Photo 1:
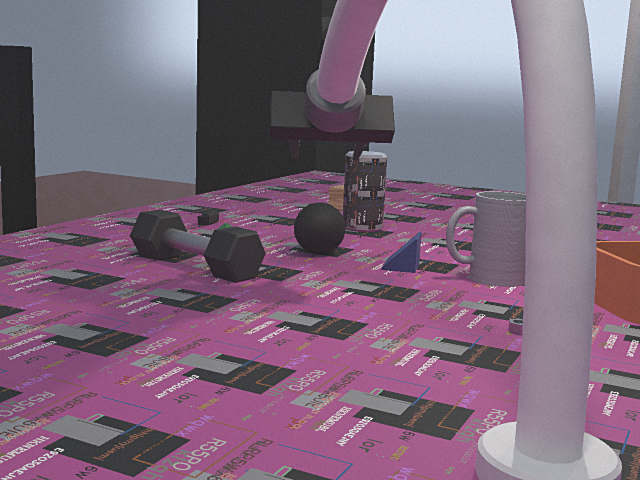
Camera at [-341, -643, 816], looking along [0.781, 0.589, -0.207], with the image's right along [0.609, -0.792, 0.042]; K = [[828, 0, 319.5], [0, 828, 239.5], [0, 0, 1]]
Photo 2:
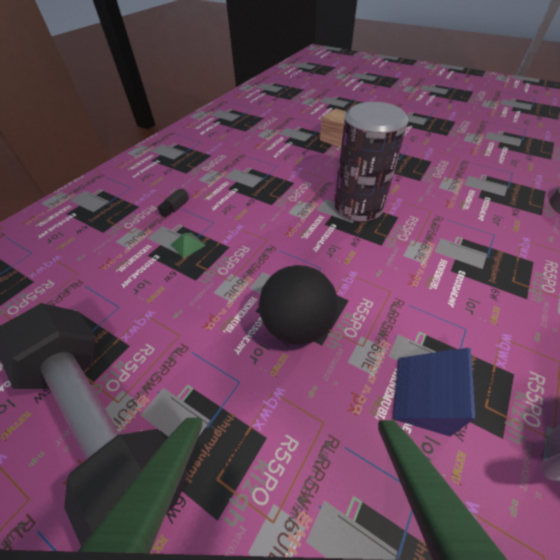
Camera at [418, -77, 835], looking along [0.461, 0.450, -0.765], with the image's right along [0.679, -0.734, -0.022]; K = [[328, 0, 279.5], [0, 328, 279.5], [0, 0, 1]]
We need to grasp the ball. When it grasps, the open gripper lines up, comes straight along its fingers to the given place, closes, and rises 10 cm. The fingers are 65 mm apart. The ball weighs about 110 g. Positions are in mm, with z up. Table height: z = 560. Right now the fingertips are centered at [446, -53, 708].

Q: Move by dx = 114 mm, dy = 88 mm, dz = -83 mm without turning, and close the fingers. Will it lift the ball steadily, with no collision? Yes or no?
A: No

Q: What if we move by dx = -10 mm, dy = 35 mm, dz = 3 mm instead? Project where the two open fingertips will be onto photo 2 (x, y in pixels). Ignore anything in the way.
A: [125, 378] and [287, 380]

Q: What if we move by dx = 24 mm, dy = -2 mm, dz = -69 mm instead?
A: [262, 431] and [378, 432]
